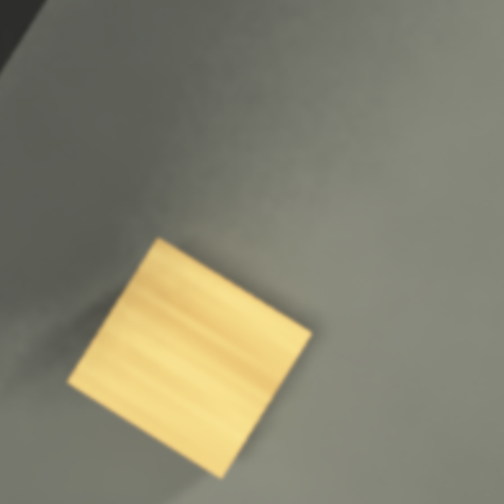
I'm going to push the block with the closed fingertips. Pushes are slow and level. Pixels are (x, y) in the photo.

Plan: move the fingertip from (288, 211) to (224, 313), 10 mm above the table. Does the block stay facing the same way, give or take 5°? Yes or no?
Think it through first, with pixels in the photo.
In the photo, it goes mostly down.
The center of mass is at (192, 358).
The push's line passes through the center of mass.
Pushing down, through the center of mass, slides it with almost no turn.
Answer: Yes
